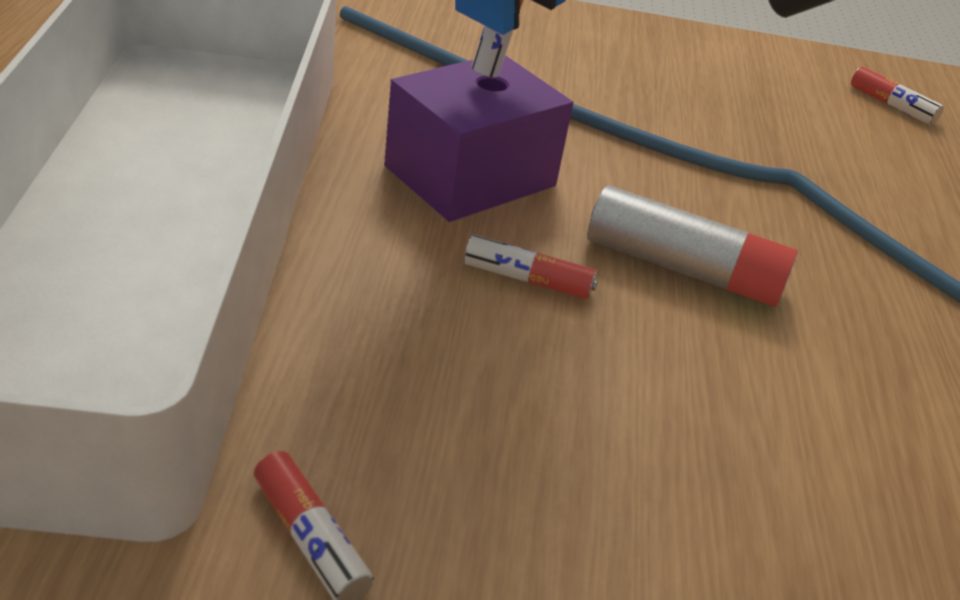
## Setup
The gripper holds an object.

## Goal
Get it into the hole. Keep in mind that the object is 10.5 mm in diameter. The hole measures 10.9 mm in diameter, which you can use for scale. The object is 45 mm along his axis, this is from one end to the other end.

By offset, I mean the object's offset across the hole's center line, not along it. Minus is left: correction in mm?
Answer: 3.4 mm
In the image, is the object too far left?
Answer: Yes
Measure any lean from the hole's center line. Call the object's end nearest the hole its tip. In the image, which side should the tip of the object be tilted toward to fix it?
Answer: Right
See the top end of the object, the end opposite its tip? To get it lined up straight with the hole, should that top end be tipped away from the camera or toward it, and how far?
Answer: Toward the camera, 10 degrees.
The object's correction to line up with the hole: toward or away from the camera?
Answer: Away
